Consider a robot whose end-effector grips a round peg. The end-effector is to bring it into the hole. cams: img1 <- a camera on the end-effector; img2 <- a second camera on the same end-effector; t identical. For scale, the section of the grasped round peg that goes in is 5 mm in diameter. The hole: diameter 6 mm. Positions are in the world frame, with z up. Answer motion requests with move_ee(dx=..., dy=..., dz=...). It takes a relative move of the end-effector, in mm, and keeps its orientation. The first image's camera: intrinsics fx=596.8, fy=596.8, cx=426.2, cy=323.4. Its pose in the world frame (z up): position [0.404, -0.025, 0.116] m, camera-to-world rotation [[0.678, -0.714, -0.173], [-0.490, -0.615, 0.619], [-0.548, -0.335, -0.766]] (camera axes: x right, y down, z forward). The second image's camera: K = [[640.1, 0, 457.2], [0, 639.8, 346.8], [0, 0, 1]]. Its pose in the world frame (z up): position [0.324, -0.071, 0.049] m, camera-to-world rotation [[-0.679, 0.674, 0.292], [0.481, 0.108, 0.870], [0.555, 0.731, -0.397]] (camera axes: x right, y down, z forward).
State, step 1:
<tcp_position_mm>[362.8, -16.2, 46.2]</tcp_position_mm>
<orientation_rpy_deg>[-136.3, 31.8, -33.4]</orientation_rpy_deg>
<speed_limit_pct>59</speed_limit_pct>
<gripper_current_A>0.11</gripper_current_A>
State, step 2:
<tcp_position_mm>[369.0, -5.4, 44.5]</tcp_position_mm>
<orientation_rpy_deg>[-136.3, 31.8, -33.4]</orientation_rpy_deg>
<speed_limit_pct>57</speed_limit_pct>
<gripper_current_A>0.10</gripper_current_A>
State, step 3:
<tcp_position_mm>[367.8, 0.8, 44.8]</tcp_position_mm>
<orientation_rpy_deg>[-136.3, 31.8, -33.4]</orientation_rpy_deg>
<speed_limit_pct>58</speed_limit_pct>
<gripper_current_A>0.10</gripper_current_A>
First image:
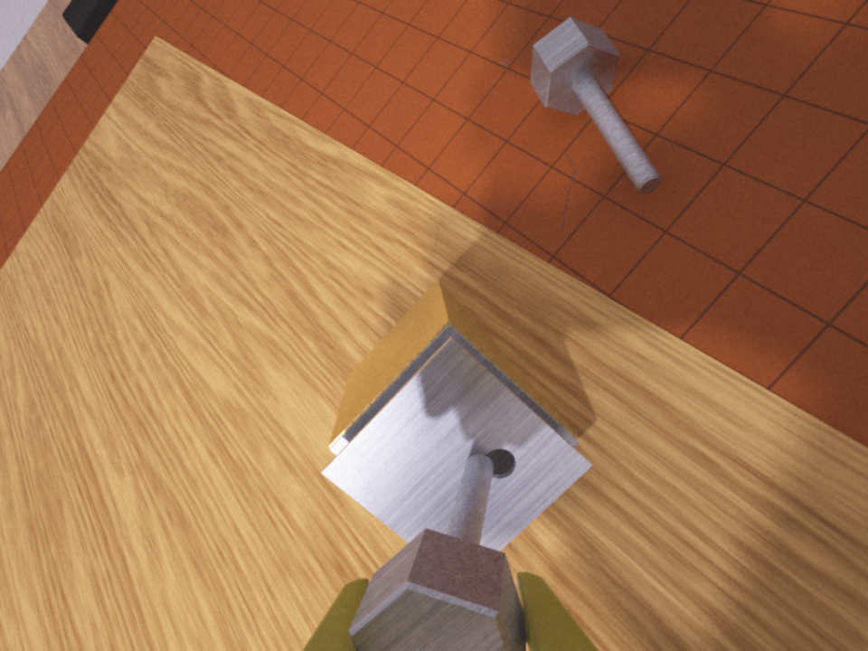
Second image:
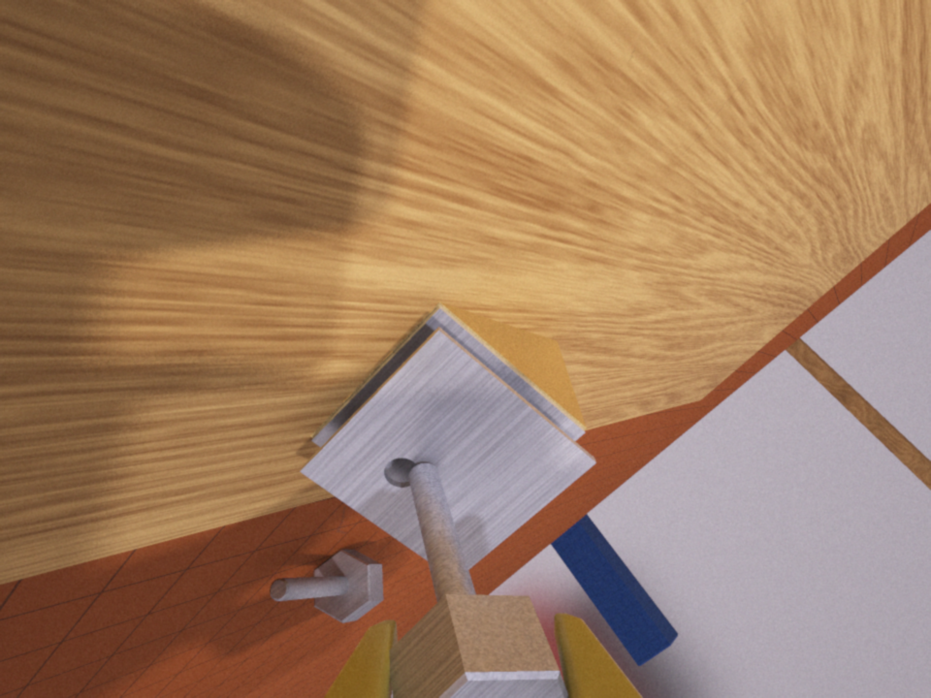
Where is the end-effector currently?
[367.8, 0.8, 44.8]

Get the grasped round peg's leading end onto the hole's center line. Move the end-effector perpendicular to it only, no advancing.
move_ee(dx=2.5, dy=-1.7, dz=-1.9)

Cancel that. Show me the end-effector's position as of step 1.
[362.8, -16.2, 46.2]
